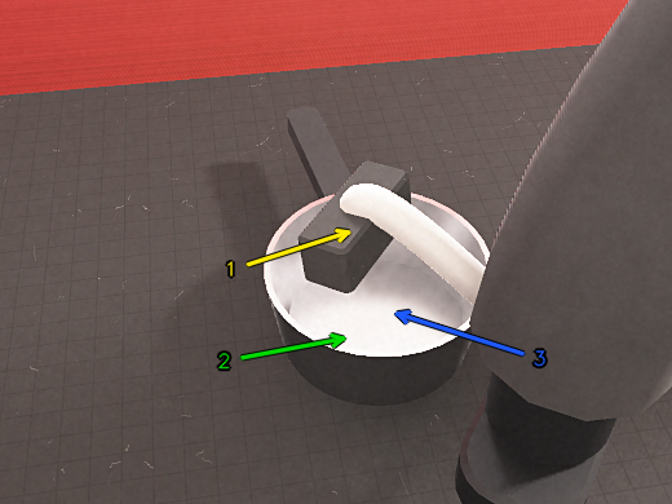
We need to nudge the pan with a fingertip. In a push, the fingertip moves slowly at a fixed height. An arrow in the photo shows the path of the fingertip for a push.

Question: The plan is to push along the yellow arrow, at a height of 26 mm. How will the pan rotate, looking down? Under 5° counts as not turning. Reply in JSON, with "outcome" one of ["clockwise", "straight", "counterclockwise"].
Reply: {"outcome": "clockwise"}

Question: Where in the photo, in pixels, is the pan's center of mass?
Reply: [373, 297]

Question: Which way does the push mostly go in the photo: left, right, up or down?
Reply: right

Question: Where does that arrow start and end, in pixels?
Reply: From [248, 264] to [348, 232]
